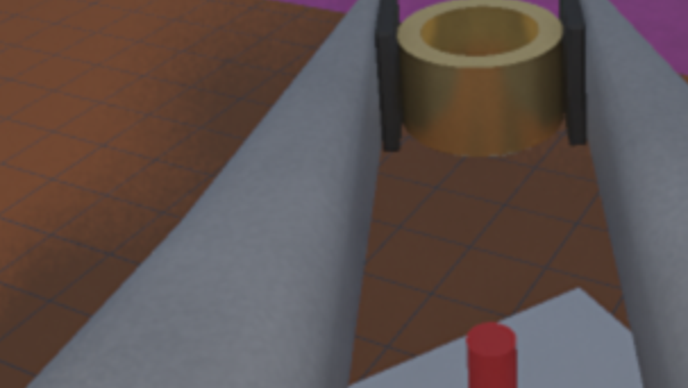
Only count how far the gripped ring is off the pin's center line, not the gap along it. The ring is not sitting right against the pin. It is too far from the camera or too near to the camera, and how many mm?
Too far from the camera, by 4.0 mm.
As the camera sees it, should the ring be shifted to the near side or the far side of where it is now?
the near side
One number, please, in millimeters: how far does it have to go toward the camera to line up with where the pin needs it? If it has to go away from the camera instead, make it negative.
+4.0 mm
